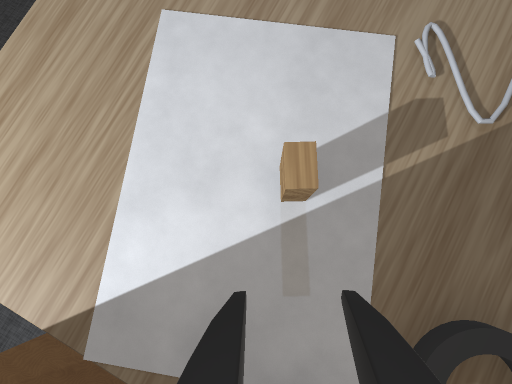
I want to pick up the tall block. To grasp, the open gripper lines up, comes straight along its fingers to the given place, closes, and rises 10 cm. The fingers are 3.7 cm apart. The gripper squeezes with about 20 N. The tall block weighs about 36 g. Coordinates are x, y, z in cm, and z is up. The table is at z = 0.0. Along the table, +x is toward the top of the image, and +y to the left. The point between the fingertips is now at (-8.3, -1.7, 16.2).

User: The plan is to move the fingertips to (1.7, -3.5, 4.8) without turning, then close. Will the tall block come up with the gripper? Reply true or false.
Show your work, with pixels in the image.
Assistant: Open fingertips: (278, 141) and (324, 140)
Their height above the table: 4.8 cm
Way in: clear.
The fingers overlap it by 3.7 cm from their tips.
Width at the pads: 2.3 cm
Once gripped, the pads press on it head-on.
Weight: about 36 g
Center of mass: (296, 175)
The pads can hold that.
Answer: true

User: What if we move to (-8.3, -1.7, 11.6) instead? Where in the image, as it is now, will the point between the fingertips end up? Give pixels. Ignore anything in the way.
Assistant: (286, 278)

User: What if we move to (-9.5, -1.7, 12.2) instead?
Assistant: (287, 304)

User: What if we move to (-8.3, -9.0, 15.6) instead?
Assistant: (473, 292)

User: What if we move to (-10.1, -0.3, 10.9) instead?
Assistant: (261, 309)
